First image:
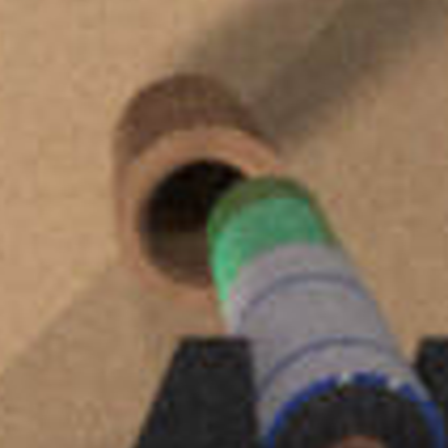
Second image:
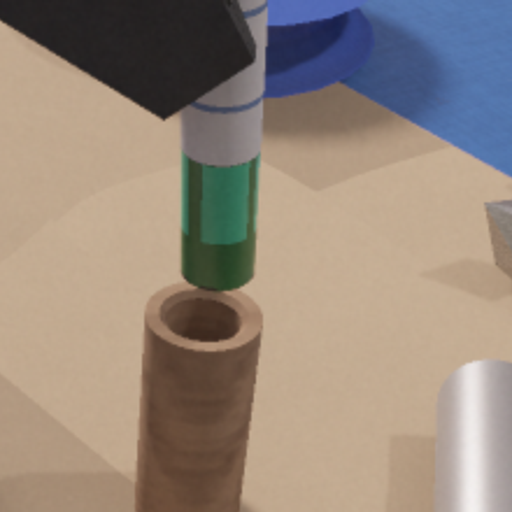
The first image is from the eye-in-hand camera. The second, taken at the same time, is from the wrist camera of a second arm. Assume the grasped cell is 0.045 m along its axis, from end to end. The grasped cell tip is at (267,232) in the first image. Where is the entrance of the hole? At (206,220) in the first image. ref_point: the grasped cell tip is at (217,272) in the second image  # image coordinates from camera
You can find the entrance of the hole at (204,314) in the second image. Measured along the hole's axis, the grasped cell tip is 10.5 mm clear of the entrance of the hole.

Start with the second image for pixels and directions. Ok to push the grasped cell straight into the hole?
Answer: Not yet. Swing the grasped cell's tail end 3 deg to the right, pivoting on its tip. Shift the grasped cell 1.4 mm to the left and 4.5 mm away from the viewer. Then guide it straight in.
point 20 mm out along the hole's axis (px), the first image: (224,277)
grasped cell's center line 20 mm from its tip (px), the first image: (298,313)
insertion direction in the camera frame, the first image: [0.00, -0.33, 0.94]
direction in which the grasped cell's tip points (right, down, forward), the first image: [0.00, -0.38, 0.92]
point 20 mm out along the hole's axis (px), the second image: (214,195)
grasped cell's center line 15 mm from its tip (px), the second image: (220,176)
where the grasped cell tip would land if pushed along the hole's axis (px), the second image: (211,333)
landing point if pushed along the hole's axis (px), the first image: (255,206)
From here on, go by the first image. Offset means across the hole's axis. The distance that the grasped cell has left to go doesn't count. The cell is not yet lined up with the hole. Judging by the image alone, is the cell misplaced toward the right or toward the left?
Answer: Toward the right
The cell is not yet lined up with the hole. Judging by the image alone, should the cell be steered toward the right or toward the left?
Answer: Toward the left
